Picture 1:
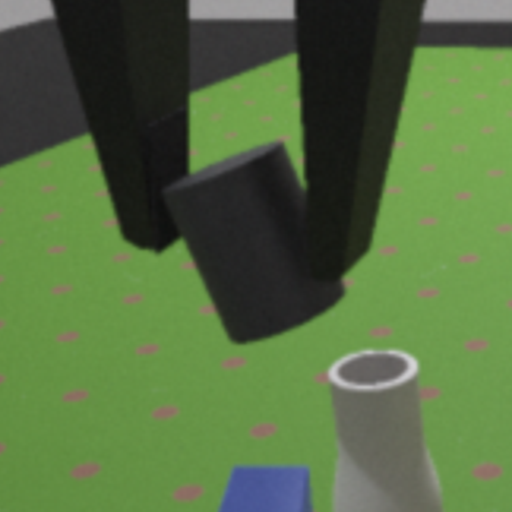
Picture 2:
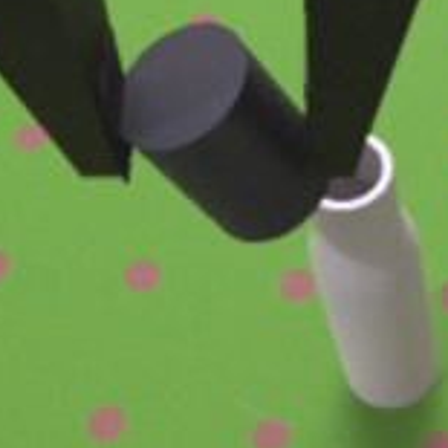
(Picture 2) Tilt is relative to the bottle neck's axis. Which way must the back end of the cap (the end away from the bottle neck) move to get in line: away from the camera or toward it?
Toward it
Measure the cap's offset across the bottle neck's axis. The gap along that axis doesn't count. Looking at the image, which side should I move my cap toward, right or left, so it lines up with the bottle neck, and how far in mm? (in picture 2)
Right, 11.2 mm
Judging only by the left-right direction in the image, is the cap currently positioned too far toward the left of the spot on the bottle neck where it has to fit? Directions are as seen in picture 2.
Yes
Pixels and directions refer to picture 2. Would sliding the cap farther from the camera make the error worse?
No
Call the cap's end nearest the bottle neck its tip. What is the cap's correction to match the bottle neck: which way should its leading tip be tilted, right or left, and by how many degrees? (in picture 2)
Left, 17 degrees
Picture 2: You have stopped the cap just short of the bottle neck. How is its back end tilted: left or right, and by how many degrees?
Left, 17°
